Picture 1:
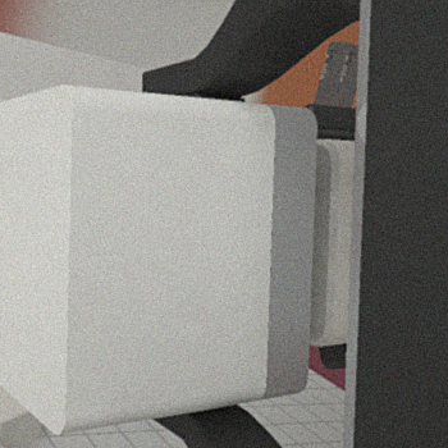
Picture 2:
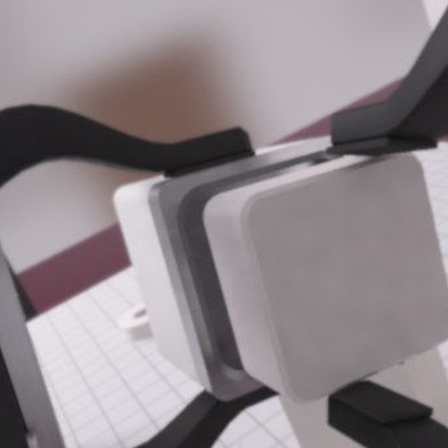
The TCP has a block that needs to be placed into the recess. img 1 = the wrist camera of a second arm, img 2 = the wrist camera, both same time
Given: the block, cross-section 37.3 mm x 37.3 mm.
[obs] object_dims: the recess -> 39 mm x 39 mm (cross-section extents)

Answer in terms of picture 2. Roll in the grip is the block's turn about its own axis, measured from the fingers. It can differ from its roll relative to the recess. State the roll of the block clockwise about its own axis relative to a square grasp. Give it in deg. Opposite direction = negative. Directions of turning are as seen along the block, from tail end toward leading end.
-16
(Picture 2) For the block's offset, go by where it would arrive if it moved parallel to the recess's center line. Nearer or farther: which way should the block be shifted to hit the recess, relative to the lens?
Farther
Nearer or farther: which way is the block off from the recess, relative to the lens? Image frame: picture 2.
Nearer
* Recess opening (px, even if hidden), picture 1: (219, 239)
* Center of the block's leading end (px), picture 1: (259, 236)
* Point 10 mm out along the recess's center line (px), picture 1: (260, 238)
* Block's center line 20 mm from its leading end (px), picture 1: (332, 234)
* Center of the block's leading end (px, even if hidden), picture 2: (305, 264)
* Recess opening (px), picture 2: (287, 262)
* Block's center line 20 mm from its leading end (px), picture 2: (358, 273)
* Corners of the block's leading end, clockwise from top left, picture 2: (202, 203), (358, 157), (395, 317), (249, 377)
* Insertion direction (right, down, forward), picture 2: [-0.41, -0.04, 0.91]
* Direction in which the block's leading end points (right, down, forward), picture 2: [-0.41, -0.04, 0.91]
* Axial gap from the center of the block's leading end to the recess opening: 9.5 mm
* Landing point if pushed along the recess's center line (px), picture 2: (285, 260)
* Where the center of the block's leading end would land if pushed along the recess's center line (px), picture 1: (221, 237)
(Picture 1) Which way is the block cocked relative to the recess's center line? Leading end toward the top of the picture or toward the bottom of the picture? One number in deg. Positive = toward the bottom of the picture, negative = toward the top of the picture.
0
